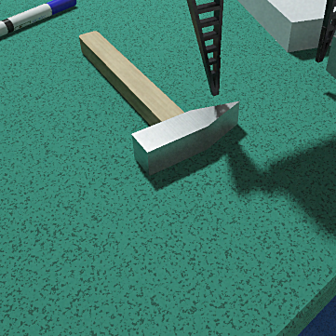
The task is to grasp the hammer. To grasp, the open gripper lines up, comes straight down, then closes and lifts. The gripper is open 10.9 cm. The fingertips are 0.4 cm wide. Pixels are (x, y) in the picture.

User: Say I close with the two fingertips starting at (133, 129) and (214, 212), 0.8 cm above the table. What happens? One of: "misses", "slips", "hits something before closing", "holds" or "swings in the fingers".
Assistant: holds
